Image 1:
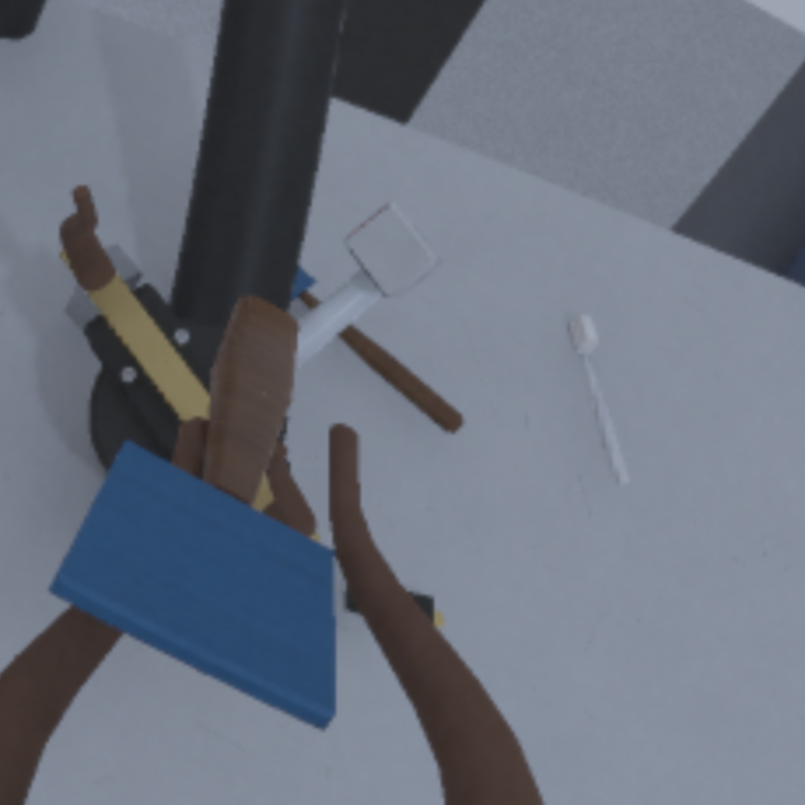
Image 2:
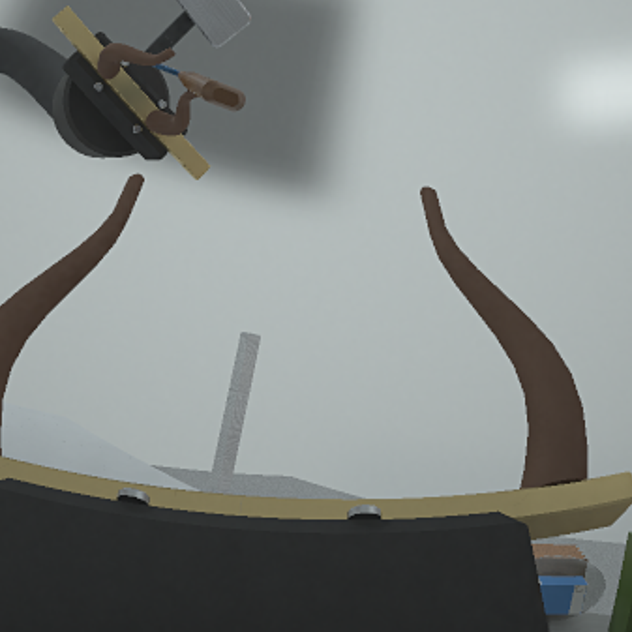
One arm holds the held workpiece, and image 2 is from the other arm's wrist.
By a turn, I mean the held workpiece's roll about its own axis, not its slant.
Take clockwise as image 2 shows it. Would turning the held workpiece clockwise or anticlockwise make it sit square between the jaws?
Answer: clockwise
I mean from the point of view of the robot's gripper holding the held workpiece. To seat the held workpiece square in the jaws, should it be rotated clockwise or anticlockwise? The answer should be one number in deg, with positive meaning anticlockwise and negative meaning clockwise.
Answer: 27
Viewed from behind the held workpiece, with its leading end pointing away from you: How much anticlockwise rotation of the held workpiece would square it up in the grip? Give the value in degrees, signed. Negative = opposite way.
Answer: 27
